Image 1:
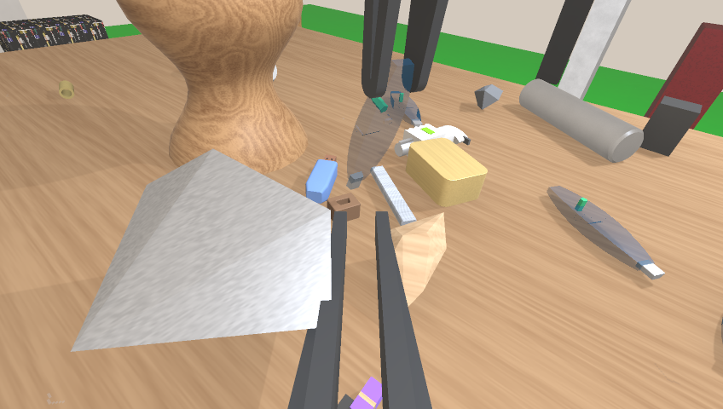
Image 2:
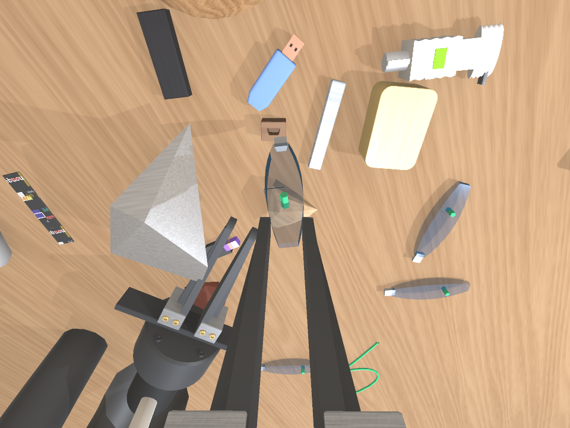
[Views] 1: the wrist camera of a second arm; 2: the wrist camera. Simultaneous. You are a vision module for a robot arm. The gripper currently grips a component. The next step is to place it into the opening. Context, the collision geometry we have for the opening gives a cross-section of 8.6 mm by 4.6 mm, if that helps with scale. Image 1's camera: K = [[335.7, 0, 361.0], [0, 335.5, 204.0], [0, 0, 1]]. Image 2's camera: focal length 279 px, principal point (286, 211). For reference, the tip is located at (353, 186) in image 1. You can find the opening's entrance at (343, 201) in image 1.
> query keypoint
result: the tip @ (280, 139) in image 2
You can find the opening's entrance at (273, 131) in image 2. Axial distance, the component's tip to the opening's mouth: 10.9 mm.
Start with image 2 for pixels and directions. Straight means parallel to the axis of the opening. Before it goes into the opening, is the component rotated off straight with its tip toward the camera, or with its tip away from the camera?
It's rotated with its tip toward the camera.

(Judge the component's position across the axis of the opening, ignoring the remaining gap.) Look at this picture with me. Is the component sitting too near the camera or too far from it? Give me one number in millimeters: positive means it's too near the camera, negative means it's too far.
-1.1 mm

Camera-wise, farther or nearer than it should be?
Farther

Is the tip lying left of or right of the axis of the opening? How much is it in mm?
Right, 5.1 mm

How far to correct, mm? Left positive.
5.1 mm

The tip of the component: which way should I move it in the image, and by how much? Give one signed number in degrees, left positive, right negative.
-6°

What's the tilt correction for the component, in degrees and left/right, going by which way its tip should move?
6° right

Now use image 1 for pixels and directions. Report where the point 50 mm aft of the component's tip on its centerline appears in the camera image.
(379, 121)

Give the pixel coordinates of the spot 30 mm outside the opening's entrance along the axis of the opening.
(345, 158)

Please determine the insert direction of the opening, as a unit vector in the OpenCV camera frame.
[-0.06, 0.78, 0.62]

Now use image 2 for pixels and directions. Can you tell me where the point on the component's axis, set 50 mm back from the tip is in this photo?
(284, 195)

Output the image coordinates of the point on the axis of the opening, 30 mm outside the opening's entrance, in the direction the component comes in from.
(271, 146)

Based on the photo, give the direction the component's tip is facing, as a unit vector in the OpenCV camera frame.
[-0.06, -0.77, 0.64]

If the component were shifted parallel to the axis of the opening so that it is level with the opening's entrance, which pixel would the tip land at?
(280, 134)

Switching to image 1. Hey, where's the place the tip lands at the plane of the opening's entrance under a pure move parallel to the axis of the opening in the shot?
(352, 200)
